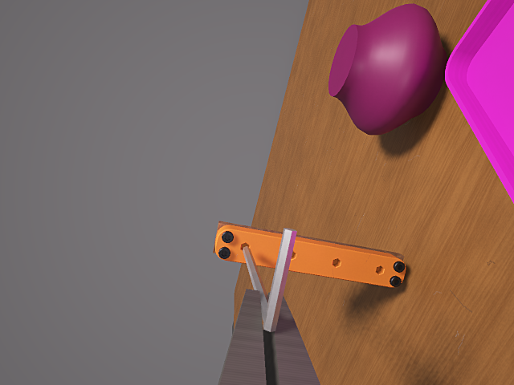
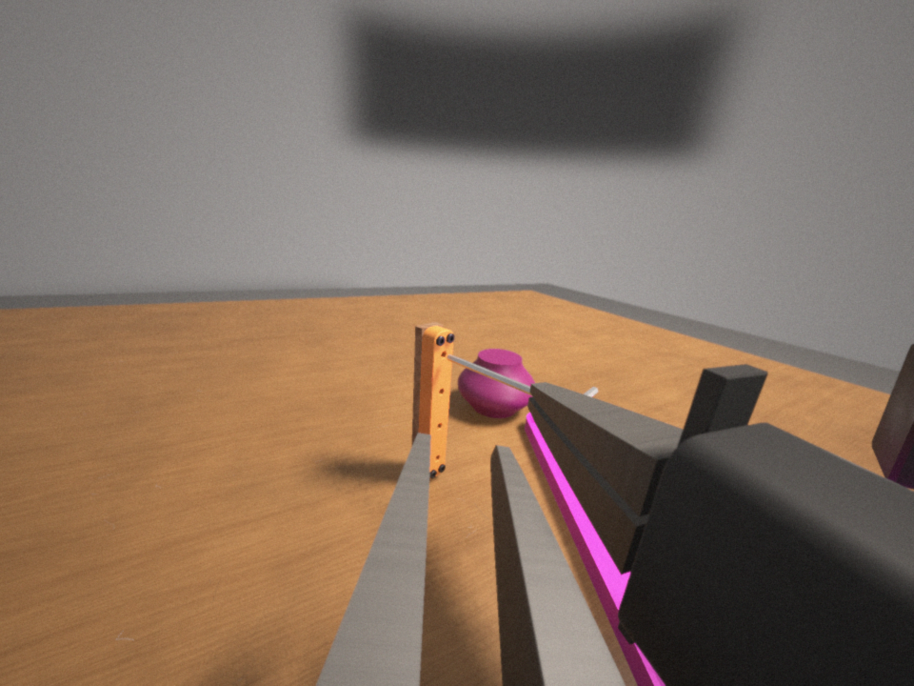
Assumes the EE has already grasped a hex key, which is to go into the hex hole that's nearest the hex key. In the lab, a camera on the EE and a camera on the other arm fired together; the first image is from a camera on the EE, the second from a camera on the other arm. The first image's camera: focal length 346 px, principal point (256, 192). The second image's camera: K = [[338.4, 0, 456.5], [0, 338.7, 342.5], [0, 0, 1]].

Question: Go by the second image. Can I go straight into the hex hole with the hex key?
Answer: Yes. It's lined up and straight, so slide it straight in.
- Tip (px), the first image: (246, 249)
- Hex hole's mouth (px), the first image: (245, 247)
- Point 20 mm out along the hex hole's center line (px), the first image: (248, 258)
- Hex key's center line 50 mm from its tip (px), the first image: (257, 283)
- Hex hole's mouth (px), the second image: (443, 354)
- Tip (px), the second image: (448, 357)
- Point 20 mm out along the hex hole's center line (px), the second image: (467, 364)
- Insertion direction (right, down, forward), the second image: [-0.73, -0.27, 0.62]
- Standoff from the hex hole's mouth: 4.2 mm
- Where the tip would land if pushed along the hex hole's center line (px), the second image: (443, 355)
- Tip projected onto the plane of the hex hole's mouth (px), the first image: (245, 247)
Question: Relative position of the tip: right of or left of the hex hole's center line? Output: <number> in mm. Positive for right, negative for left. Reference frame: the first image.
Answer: +0.2
